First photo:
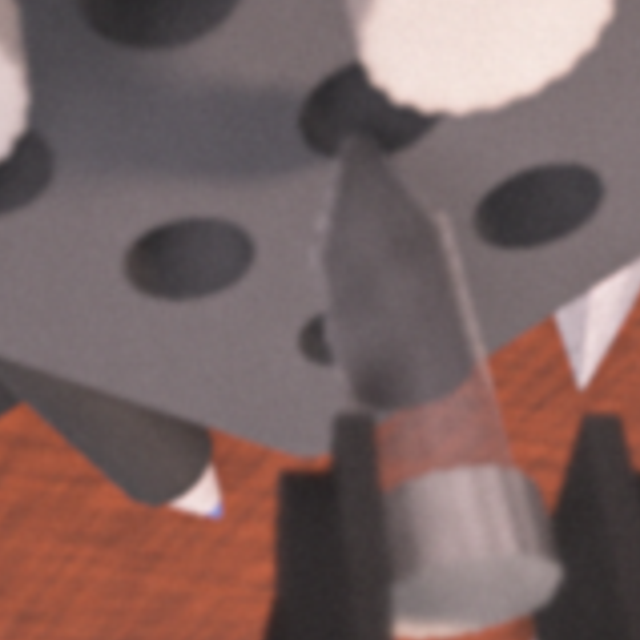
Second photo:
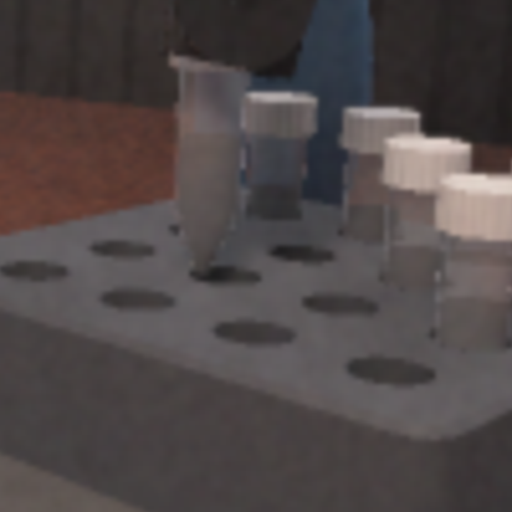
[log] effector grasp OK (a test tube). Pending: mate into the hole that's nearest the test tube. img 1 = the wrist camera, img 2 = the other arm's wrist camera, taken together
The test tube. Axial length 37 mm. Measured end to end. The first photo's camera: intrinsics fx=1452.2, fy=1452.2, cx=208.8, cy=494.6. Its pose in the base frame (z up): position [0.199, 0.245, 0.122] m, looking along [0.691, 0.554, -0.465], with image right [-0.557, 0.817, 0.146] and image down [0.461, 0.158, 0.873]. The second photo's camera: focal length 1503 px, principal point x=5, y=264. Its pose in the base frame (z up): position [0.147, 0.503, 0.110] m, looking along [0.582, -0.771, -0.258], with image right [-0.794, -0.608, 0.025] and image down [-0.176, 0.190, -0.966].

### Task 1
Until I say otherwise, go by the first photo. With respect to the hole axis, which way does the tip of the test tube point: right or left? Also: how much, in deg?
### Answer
0.4° right
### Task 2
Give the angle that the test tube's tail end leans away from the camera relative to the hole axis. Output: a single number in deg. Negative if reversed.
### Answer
+0.1
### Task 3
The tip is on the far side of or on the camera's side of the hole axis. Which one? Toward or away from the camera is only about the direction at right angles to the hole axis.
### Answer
Far side
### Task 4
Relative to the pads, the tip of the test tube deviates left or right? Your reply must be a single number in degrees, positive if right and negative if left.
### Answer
-8.0
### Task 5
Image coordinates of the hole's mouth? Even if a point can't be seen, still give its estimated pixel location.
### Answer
x=372, y=110
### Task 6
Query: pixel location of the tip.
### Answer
x=355, y=145
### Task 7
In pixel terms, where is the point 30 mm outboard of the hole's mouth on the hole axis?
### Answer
x=468, y=471
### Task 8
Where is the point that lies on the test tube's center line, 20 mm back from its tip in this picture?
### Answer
x=410, y=371
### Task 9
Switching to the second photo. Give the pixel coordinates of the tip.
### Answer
x=202, y=271
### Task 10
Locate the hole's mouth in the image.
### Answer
x=224, y=275
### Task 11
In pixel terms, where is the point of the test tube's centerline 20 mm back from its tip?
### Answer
x=209, y=141
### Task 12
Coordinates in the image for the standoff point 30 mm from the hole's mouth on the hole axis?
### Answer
x=237, y=76
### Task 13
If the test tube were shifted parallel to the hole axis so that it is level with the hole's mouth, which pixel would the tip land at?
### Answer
x=202, y=272
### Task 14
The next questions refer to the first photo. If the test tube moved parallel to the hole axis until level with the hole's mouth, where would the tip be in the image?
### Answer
x=355, y=144
